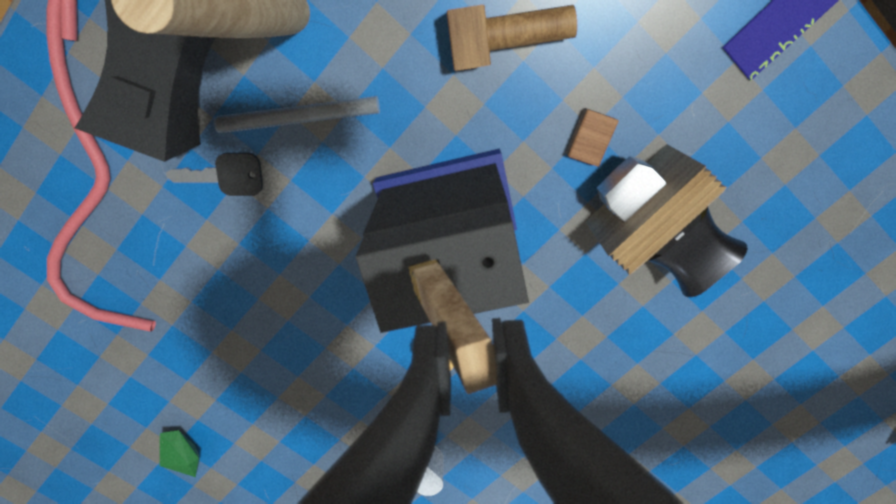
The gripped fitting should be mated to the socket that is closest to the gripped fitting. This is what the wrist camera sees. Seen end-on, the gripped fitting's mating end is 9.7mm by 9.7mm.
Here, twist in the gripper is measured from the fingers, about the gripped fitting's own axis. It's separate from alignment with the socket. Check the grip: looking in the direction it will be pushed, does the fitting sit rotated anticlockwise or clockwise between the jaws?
It sits rotated anticlockwise between the jaws.

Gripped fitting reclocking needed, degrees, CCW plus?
-8°

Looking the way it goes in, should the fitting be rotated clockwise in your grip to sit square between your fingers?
Yes

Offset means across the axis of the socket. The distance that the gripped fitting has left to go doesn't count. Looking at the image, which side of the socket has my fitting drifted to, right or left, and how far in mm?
Left, 1.2 mm

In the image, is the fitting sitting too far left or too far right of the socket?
Left

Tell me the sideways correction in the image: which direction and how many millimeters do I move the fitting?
Right, 1.2 mm

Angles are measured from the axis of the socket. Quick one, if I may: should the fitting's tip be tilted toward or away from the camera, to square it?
Toward

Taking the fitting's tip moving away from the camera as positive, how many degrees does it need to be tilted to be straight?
-5°

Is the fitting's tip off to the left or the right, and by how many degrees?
The left, 14°

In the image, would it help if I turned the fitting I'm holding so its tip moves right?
Yes

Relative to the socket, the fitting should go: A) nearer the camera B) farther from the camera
B

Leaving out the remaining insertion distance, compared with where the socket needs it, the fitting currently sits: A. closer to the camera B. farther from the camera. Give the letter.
A

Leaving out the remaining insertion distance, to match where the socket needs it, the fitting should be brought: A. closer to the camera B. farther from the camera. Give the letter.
B
